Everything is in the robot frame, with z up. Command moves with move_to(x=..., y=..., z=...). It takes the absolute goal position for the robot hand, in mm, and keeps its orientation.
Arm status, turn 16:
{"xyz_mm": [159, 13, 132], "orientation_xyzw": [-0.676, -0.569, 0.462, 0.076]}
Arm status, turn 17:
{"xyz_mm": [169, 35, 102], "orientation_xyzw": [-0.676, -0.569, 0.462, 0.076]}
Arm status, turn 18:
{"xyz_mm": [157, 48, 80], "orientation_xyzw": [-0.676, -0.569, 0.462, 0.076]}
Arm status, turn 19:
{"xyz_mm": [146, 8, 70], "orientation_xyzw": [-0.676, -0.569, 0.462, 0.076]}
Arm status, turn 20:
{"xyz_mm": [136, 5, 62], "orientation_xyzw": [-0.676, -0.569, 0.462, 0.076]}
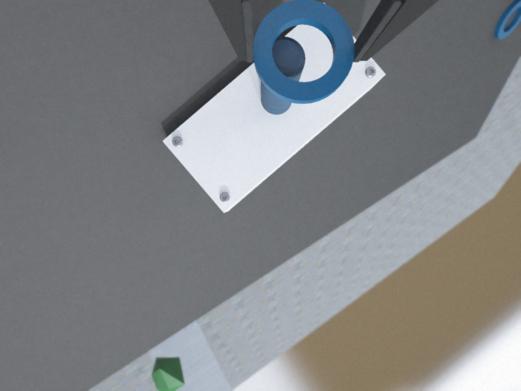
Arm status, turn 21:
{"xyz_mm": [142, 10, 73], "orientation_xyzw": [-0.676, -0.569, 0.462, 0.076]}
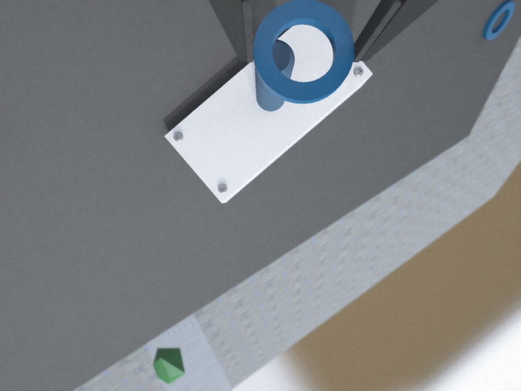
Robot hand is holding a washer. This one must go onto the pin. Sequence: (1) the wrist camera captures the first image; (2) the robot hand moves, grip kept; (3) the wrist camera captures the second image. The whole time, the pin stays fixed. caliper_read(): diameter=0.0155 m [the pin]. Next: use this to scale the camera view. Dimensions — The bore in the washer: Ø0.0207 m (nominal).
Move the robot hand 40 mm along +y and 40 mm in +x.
move_to(x=182, y=50, z=73)

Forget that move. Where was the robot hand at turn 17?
[169, 35, 102]
